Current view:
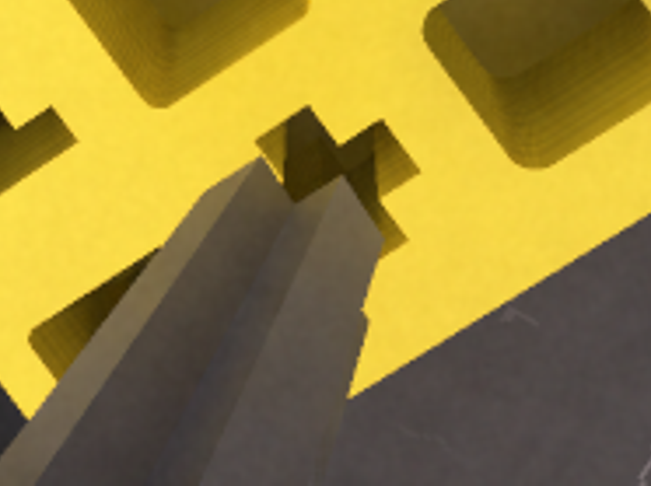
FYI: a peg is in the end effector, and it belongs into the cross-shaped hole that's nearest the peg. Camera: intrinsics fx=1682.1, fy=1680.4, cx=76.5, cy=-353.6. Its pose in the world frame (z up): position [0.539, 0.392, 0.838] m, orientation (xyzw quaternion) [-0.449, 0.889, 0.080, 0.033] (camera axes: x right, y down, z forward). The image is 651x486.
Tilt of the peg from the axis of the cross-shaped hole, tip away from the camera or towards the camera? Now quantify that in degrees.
10° away
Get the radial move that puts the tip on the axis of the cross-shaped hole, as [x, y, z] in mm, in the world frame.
[-4.8, -2.4, 0.0]
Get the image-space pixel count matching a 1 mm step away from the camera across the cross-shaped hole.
8.8
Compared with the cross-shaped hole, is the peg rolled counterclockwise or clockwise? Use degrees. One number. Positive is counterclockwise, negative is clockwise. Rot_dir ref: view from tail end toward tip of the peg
0
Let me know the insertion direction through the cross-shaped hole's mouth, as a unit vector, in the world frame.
[0.00, 0.00, -1.00]
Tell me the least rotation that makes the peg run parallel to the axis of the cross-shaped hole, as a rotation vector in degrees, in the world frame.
[0, -13, 0]
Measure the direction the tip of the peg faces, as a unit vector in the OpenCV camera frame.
[0.26, 0.06, 0.96]
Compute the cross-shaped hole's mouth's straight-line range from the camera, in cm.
19.5 cm
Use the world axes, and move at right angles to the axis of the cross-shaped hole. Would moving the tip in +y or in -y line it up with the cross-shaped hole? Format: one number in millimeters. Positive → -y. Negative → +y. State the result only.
+2
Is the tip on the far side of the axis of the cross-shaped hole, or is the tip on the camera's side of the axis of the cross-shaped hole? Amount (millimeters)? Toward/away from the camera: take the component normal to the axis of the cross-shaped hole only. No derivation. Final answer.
3 mm to the camera's side
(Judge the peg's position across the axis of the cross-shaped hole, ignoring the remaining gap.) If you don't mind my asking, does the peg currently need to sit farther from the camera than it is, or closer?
farther
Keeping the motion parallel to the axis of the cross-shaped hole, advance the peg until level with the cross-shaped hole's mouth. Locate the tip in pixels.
(287, 167)
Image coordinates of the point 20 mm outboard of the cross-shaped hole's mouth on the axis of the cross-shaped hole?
(335, 278)
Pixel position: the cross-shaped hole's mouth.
(331, 190)
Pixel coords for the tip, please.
(285, 255)
